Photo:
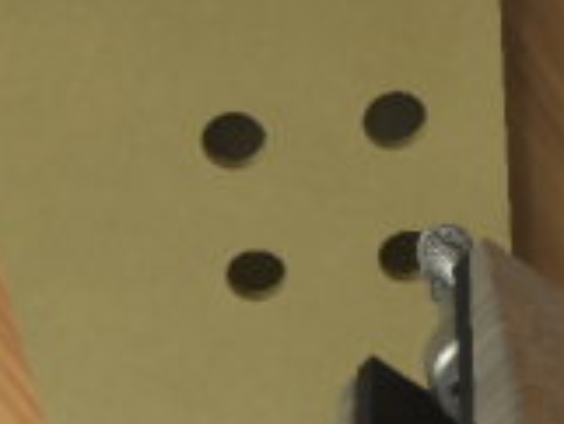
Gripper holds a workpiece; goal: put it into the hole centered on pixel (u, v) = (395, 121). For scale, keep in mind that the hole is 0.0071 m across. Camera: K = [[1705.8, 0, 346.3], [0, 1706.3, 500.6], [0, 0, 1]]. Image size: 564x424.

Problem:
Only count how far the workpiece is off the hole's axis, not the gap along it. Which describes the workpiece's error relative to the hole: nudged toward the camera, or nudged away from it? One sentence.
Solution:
It's nudged away from the camera.
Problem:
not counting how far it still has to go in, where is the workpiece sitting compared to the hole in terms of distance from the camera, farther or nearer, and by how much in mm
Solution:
farther, 6.2 mm
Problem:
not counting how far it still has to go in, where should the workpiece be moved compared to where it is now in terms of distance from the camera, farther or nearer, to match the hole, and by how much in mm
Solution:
nearer, 6.2 mm
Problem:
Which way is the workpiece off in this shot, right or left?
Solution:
It's off to the right.
